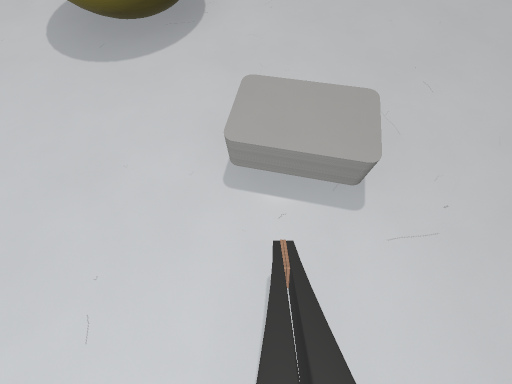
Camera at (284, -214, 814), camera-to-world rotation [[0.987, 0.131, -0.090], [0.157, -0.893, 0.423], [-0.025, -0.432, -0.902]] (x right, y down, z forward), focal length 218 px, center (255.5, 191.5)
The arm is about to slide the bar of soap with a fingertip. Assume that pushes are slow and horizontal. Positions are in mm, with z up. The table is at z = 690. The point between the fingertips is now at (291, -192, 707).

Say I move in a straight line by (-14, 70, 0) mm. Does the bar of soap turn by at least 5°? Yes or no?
Yes

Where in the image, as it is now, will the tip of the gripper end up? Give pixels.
(271, 133)

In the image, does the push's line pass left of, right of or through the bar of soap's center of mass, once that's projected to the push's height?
Left of it

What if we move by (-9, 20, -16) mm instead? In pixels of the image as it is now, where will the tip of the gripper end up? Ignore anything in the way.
(269, 217)
